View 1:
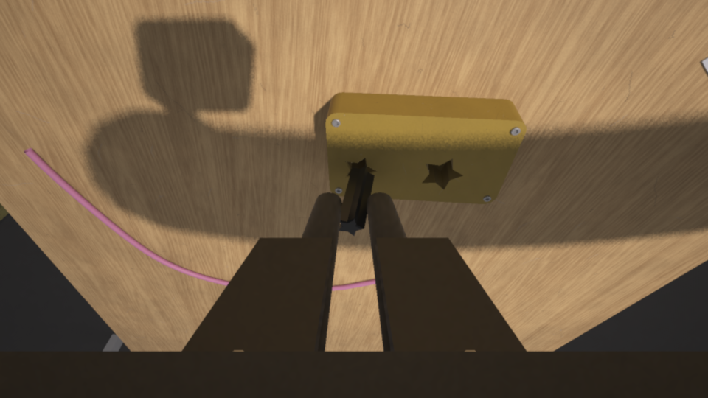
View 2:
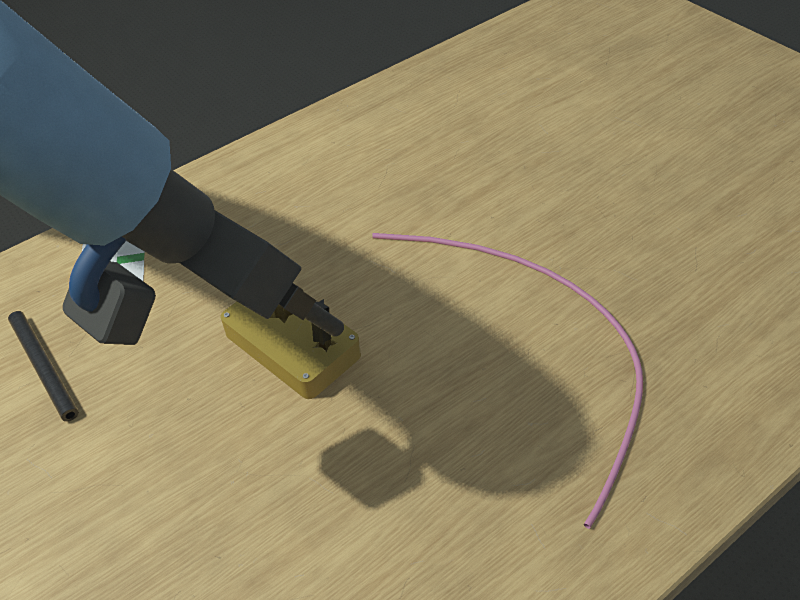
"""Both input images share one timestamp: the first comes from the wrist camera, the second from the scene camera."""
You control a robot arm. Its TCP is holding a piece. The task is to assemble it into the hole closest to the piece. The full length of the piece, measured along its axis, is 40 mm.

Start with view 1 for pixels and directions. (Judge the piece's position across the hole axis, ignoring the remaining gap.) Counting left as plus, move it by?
1.7 mm

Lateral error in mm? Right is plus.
1.7 mm

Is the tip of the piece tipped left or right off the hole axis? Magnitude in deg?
6° right

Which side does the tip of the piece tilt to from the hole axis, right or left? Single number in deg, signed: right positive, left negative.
6

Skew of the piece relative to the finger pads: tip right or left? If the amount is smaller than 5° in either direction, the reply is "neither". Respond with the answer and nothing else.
right

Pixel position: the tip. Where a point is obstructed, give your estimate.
[362, 173]

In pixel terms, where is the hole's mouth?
[359, 170]

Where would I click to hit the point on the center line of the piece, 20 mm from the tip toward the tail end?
[356, 198]

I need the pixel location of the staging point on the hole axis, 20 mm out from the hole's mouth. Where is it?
[357, 194]

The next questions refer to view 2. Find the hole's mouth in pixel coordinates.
[324, 342]

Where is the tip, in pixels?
[321, 338]

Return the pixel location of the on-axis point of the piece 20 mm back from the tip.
[320, 322]

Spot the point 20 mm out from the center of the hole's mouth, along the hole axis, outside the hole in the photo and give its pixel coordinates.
[321, 324]

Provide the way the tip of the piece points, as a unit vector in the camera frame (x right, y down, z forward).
[-0.03, 0.61, 0.79]

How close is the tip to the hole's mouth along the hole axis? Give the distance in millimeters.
3.5 mm

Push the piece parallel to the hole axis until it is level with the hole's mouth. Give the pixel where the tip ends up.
[322, 341]

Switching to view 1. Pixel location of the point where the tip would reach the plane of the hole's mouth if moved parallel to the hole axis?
[362, 169]
